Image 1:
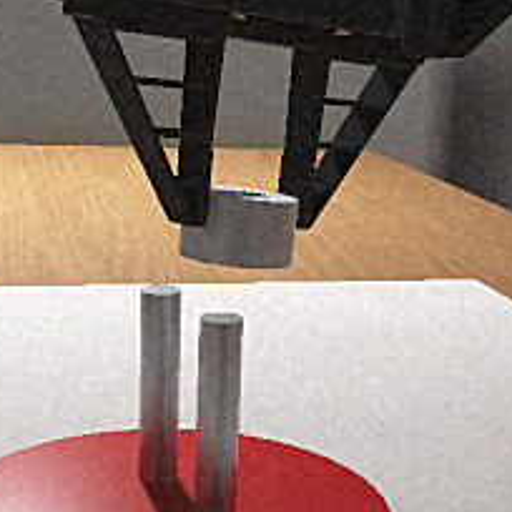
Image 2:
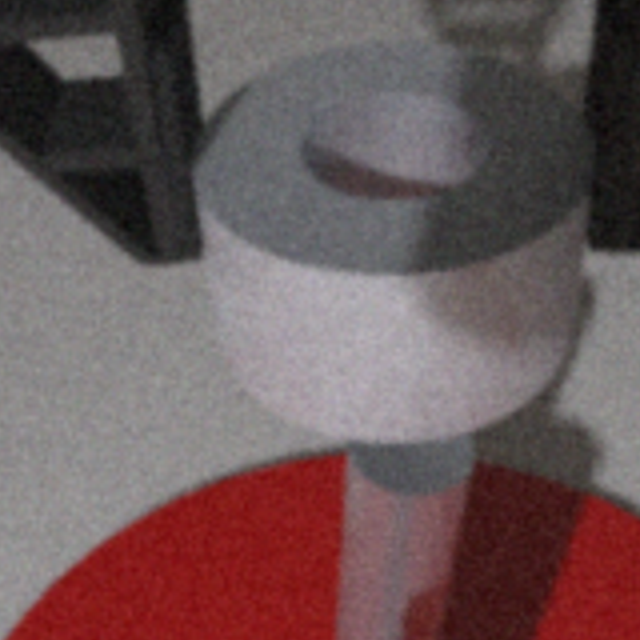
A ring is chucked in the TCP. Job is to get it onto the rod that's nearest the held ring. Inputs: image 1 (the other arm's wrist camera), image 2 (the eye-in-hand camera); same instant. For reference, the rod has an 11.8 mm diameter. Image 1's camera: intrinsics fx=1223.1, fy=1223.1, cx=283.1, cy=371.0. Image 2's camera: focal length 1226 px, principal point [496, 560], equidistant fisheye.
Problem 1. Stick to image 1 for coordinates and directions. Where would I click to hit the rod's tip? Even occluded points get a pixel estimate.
[221, 317]
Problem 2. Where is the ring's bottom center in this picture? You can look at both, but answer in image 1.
[234, 259]
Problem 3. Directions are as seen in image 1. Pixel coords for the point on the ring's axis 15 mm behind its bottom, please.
[240, 202]
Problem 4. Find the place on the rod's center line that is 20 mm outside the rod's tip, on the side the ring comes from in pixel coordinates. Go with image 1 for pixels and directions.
[223, 243]
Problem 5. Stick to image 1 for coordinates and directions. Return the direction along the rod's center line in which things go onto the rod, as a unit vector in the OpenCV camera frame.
[-0.05, 0.95, 0.30]
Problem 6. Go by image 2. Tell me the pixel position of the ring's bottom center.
[396, 310]
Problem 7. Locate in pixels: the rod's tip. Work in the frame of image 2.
[411, 446]
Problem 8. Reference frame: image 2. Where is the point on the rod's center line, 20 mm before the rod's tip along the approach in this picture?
[433, 287]
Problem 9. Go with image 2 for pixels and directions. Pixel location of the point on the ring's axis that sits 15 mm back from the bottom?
[394, 168]
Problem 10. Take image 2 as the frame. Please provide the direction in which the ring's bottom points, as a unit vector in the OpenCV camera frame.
[-0.04, 0.57, 0.82]
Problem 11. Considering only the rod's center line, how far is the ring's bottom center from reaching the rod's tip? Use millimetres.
16.0 mm
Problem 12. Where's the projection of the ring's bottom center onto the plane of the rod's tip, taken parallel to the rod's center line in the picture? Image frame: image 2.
[382, 434]
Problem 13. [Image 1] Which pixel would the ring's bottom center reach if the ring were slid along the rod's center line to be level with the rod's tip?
[232, 317]
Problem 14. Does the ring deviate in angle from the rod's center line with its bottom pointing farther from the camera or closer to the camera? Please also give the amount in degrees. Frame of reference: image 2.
farther, 1°
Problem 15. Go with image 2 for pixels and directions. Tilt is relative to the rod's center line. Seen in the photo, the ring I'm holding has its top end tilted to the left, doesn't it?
Yes
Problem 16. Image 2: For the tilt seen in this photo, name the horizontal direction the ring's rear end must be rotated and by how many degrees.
Right, 5°
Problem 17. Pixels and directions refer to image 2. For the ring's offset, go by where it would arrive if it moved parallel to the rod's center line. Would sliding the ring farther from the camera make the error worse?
Yes
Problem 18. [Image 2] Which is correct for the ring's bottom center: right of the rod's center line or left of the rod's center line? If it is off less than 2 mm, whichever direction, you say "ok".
left
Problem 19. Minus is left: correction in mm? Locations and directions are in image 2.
2.8 mm
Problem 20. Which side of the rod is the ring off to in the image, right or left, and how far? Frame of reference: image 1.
Right, 3.0 mm
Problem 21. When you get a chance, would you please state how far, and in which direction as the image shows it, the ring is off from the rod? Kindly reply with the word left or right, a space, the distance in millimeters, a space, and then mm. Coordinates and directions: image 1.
right 3.0 mm
